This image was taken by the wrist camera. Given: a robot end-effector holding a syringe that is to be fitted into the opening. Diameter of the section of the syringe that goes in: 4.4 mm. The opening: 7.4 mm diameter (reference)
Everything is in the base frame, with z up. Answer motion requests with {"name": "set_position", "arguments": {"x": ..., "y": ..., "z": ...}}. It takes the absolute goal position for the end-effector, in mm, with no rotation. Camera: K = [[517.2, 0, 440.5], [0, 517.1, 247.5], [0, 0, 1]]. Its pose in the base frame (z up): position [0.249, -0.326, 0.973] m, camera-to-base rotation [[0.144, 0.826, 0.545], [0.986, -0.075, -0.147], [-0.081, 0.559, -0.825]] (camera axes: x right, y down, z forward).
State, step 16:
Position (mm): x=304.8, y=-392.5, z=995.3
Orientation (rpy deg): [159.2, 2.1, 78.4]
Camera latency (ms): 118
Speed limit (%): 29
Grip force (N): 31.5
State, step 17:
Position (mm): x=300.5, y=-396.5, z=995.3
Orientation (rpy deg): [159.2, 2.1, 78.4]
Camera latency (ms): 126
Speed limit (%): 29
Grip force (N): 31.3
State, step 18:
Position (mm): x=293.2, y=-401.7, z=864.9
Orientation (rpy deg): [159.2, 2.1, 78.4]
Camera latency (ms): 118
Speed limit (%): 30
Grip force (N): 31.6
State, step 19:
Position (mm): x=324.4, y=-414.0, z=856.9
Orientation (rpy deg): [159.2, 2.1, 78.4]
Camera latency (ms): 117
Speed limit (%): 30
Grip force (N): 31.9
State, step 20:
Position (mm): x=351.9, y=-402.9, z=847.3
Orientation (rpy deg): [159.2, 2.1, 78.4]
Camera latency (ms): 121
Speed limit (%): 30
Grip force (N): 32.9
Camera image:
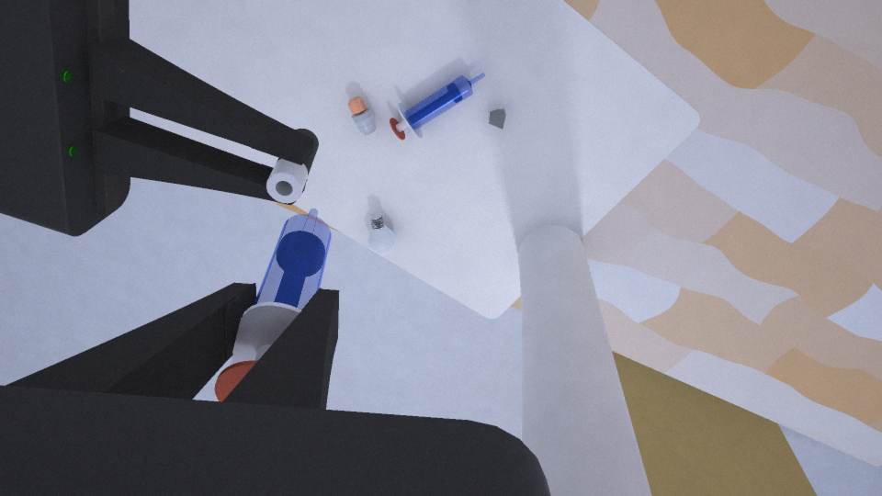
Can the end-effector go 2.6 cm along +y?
{"name": "set_position", "arguments": {"x": 351.9, "y": -376.9, "z": 847.3}}

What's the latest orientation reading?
[159.2, 2.1, 78.4]

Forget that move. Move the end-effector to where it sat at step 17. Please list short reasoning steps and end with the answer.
Now at x=351.9, y=-402.9, z=847.3
Move by x=-51.4, y=6.4, z=148.0
x: 351.9 - 51.4 = 300.5
y: -402.9 + 6.4 = -396.5
z: 847.3 + 148.0 = 995.3
Answer: {"name": "set_position", "arguments": {"x": 300.5, "y": -396.5, "z": 995.3}}

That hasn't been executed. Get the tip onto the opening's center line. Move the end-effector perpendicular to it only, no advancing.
{"name": "set_position", "arguments": {"x": 343.6, "y": -415.3, "z": 849.1}}
